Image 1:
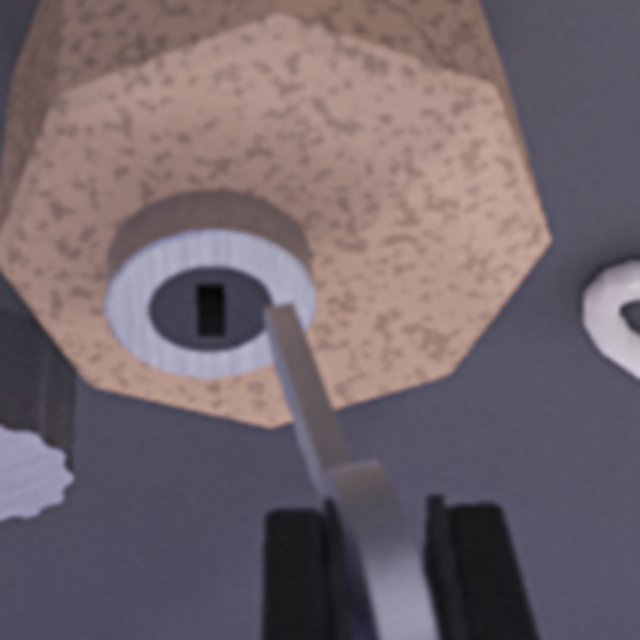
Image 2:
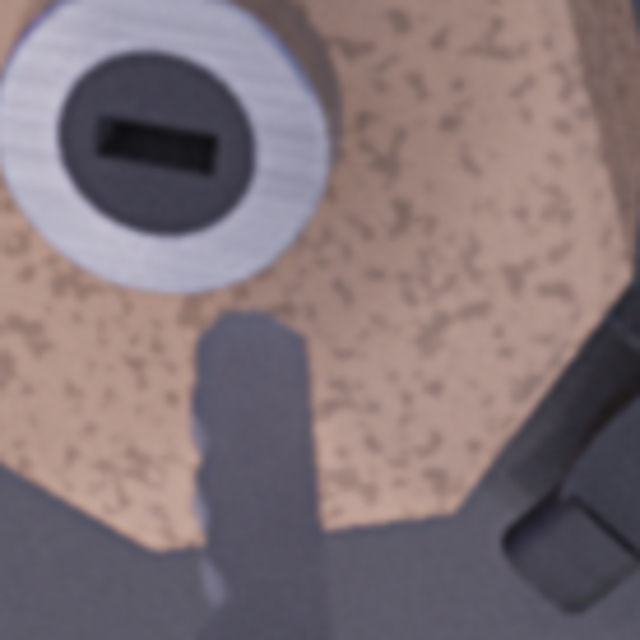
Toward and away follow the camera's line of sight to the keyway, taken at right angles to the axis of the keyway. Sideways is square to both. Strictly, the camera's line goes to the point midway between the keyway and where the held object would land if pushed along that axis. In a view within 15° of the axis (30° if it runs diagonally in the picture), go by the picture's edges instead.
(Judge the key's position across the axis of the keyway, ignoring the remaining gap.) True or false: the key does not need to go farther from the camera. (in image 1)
False
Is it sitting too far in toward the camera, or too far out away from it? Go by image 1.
Too far in toward the camera
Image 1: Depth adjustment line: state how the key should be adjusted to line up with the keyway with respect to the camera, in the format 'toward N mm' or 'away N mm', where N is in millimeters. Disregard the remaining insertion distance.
away 8.5 mm
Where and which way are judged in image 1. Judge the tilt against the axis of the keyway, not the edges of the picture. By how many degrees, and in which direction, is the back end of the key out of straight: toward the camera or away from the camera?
14°, toward the camera
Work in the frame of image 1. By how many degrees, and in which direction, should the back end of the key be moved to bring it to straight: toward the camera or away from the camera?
14°, away from the camera
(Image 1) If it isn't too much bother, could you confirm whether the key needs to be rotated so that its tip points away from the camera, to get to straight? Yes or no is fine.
No
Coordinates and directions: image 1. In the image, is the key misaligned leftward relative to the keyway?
No
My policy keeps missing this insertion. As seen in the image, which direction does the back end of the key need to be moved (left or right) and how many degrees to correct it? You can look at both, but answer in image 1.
Left, 8 degrees
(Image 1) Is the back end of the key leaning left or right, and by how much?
Right, 8°
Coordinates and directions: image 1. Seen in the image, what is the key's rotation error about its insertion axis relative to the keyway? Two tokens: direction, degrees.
anticlockwise 6
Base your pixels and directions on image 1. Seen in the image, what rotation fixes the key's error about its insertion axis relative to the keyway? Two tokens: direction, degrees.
clockwise 6
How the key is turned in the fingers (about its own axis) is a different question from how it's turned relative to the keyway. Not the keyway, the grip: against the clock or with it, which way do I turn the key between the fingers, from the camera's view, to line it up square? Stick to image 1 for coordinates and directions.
with
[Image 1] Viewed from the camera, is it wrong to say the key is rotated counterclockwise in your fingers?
No
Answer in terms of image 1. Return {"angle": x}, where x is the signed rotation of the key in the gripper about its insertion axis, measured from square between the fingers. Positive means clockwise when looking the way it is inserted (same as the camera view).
{"angle": -6}
